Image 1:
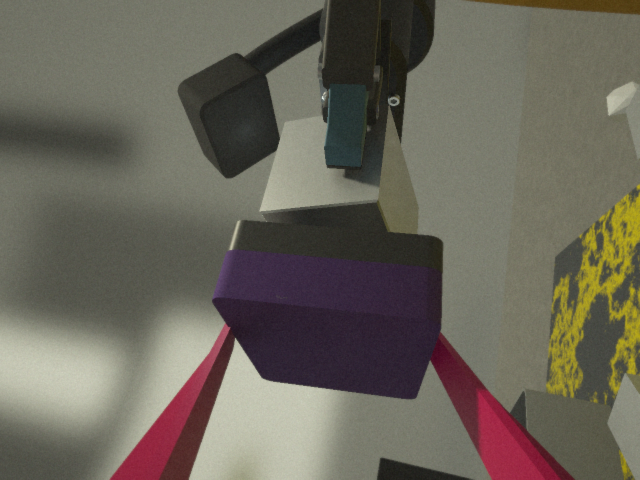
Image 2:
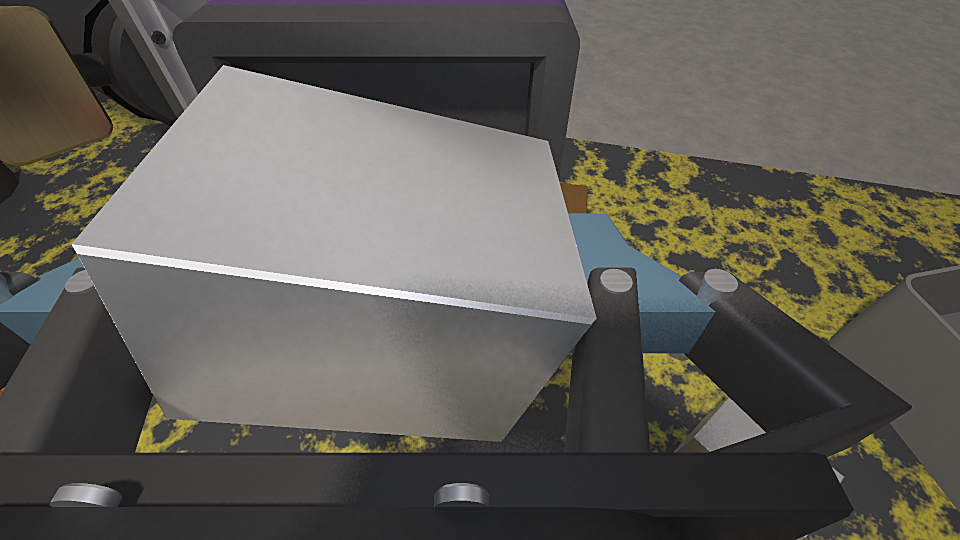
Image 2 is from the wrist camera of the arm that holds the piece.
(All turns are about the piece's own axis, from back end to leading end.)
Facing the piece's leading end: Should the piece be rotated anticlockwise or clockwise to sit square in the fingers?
clockwise

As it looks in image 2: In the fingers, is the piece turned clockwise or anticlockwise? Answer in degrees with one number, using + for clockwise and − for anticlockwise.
+15
